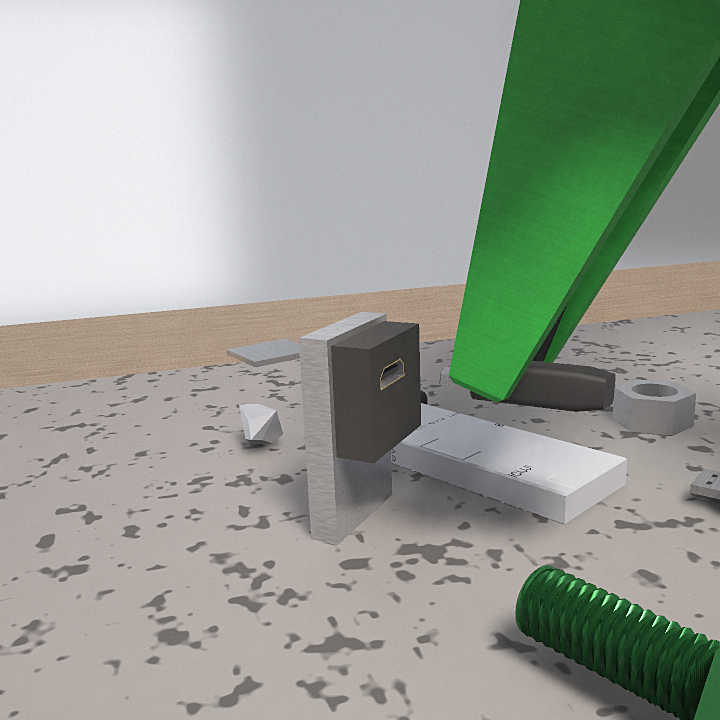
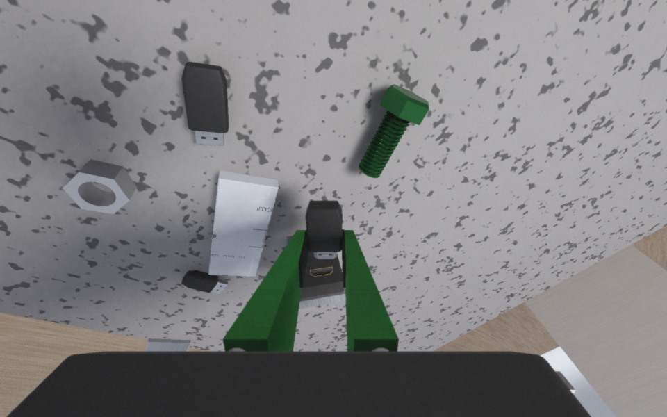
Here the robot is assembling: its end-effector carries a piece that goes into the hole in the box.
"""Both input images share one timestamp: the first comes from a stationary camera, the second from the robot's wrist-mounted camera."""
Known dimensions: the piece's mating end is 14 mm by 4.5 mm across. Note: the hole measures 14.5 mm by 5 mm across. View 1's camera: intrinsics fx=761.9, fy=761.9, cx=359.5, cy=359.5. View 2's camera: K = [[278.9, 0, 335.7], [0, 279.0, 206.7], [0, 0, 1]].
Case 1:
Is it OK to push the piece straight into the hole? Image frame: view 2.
Not yet. Roll the piece 12° anticlockwise, as seen from its tail end. Move the piece 2.6 mm to the left and 1.8 mm further from the camera. Then guide it straight in.
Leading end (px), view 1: (449, 373)
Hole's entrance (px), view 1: (392, 373)
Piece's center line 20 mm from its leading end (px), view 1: (524, 381)
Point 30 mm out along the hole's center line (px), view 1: (497, 384)
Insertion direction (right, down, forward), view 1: [-0.88, -0.09, 0.46]
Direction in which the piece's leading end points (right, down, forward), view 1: [-0.89, -0.09, 0.44]
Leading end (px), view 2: (325, 256)
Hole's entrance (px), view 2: (321, 271)
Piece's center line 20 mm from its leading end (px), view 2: (324, 233)
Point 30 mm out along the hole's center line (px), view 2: (320, 240)
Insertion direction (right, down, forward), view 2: [-0.02, 0.76, 0.64]
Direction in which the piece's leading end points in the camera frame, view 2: [0.00, 0.77, 0.64]
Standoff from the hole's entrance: 17.6 mm
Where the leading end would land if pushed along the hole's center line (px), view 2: (325, 273)
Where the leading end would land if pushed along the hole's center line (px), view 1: (388, 367)
